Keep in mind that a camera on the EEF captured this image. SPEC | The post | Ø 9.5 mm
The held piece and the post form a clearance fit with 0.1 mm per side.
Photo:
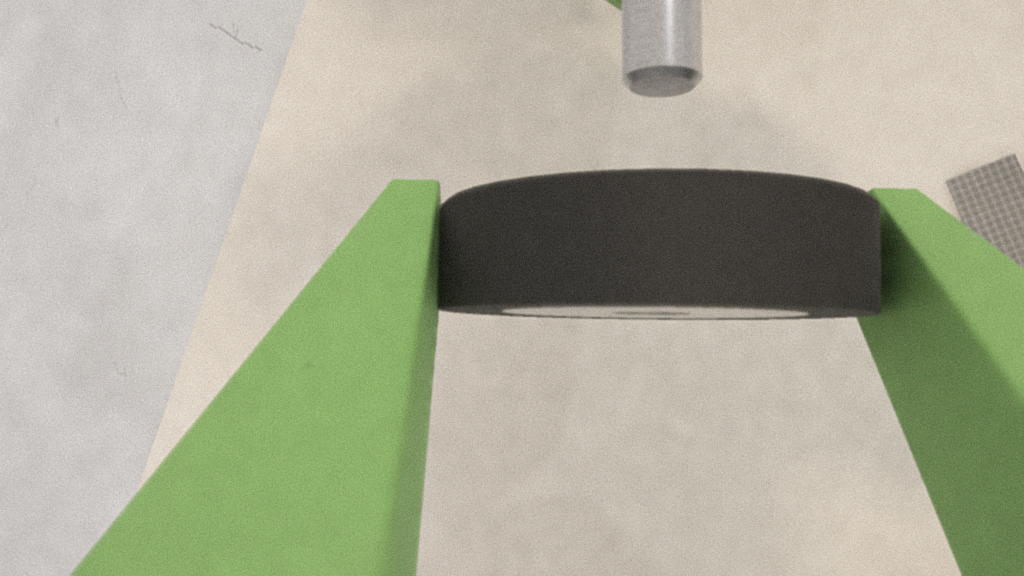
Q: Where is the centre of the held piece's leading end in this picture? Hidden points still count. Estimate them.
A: (652, 208)
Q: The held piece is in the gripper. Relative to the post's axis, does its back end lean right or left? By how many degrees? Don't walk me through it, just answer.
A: left, 1°
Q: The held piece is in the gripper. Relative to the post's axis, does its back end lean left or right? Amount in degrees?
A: left, 1°
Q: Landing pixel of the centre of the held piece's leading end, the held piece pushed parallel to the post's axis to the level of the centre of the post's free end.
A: (651, 106)
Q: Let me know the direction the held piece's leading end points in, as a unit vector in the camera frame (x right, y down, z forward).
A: [0.02, -1.00, 0.07]
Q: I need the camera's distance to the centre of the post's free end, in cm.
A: 11.1 cm
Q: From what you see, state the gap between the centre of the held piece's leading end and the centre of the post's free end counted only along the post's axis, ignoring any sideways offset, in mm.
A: 13 mm
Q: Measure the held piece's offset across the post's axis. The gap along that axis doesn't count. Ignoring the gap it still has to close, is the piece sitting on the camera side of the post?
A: No
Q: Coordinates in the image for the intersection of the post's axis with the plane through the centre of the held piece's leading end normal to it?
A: (662, 196)
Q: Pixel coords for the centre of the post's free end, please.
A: (662, 87)
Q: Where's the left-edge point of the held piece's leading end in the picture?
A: (445, 210)
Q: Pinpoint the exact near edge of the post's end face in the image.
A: (662, 76)
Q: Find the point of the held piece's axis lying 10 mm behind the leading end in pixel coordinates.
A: (651, 288)
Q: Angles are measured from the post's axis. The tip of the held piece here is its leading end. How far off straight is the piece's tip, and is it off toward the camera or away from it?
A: 3°, toward the camera
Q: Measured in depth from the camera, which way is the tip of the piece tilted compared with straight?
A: Toward the camera
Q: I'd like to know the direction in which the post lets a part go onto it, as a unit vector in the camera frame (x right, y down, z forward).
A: [0.01, -0.99, 0.12]
